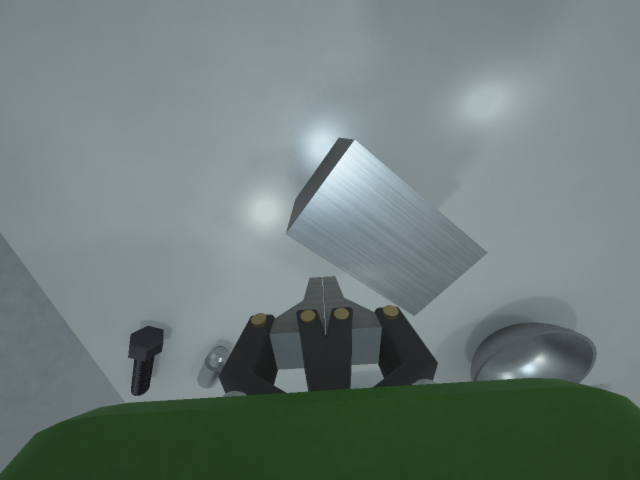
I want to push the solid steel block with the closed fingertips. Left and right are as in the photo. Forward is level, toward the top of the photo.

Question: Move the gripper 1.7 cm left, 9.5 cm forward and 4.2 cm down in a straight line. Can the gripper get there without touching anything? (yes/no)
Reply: yes
